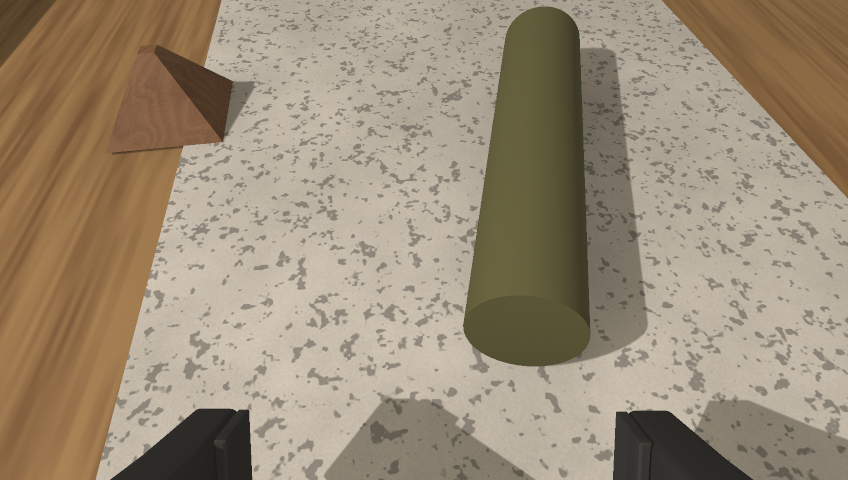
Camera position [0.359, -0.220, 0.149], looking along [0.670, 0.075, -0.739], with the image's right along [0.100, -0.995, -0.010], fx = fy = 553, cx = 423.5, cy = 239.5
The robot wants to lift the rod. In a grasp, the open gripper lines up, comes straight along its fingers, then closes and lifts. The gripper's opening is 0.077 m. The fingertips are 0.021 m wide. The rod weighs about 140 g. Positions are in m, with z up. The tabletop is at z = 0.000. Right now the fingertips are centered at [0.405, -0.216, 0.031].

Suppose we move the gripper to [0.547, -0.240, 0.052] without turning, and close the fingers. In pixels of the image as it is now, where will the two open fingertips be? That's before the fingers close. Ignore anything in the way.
[425, 40] and [643, 39]

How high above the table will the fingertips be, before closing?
0.052 m

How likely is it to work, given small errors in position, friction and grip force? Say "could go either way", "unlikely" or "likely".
unlikely
